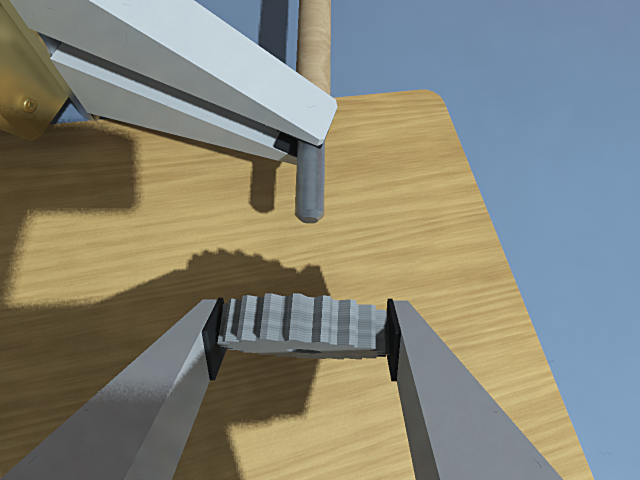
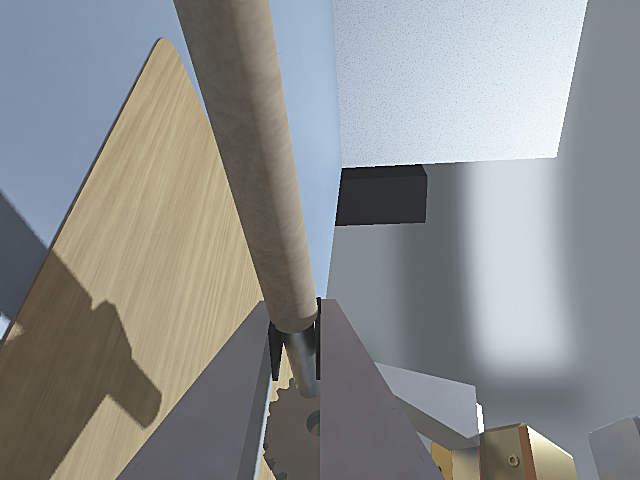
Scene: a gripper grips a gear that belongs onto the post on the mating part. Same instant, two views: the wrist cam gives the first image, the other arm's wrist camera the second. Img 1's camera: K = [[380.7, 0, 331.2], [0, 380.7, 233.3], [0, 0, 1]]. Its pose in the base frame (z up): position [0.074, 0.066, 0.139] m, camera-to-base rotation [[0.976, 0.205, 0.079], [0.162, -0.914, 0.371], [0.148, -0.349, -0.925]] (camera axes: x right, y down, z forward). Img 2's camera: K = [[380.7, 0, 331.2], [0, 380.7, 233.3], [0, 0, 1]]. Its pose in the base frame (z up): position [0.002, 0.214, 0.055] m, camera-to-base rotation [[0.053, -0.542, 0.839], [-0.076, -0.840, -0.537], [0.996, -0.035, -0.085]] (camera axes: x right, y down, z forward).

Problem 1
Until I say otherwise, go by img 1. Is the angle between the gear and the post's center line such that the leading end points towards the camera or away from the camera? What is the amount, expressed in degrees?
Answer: 3° away

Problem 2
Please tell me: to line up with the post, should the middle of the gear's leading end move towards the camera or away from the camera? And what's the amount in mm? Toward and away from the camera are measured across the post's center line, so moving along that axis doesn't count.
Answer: 0.1 mm away
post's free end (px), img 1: [309, 220]
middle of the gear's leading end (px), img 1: [306, 313]
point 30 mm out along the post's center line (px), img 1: [306, 325]
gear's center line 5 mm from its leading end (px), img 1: [305, 332]
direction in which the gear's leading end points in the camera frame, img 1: [0.05, -0.92, 0.39]
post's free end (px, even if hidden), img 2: [311, 387]
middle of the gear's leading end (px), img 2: [319, 422]
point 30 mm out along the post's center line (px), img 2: [319, 426]
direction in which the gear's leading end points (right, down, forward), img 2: [-0.11, -0.77, -0.62]
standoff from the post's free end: 26.9 mm
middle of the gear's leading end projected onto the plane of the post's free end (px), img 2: [311, 387]
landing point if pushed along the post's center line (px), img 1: [309, 220]
